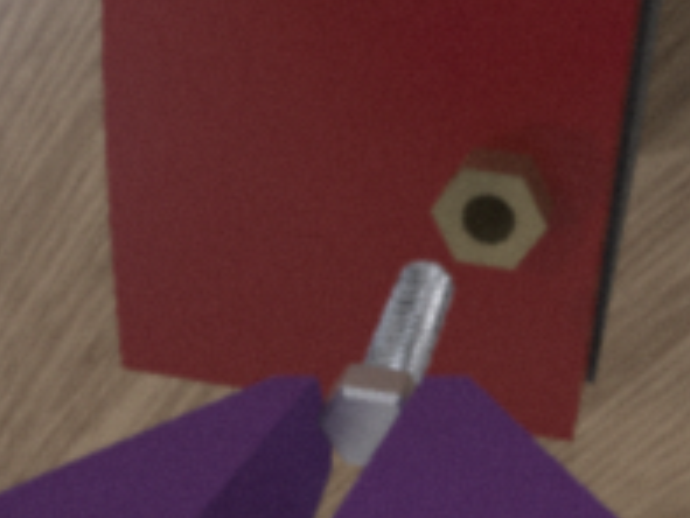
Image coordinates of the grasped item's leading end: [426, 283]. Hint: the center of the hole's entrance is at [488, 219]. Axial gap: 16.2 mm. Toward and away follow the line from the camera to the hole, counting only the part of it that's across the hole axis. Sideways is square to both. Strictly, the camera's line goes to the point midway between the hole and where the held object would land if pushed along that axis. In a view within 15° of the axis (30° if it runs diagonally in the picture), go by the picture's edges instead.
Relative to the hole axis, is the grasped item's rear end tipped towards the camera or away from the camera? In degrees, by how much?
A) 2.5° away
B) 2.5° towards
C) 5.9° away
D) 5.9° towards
C

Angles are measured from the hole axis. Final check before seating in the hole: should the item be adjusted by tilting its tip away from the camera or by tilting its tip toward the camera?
It should be adjusted by tilting its tip 5.9° away from the camera.
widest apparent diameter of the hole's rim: 55 px
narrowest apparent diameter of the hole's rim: 49 px
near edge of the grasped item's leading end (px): [435, 262]
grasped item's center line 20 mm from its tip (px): [380, 404]
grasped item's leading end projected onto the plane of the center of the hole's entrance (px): [457, 218]
